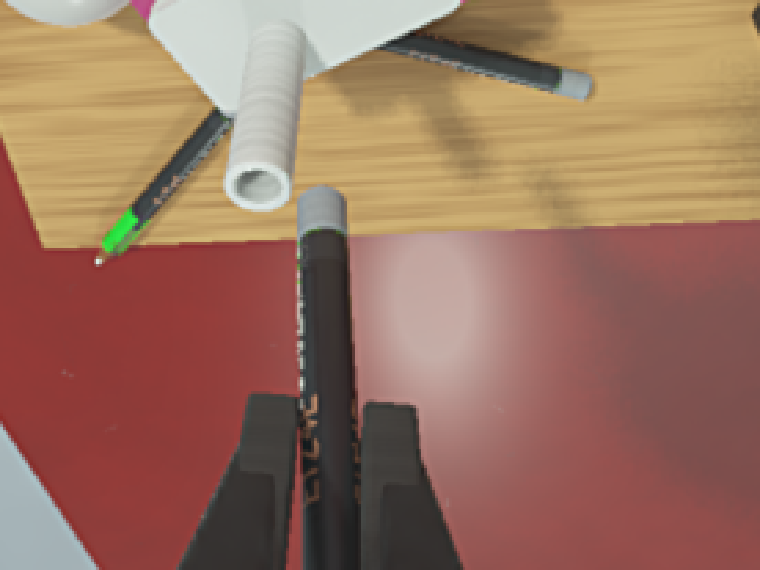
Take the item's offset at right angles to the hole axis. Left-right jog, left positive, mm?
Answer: 11.2 mm

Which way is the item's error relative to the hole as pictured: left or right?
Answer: Right

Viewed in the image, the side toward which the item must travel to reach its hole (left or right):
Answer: Left

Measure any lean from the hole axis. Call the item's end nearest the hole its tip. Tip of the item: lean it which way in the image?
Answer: Right

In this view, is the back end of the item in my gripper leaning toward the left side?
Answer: No

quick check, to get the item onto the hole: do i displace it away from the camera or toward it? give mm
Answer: away from the camera, 12.0 mm

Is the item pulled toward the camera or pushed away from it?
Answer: pulled

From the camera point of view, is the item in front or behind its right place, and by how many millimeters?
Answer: In front, 12.0 mm

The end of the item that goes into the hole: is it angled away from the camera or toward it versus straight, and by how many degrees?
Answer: Toward the camera, 3°

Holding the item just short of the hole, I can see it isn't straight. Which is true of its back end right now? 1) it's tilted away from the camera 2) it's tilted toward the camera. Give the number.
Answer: 1

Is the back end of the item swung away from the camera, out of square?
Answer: Yes
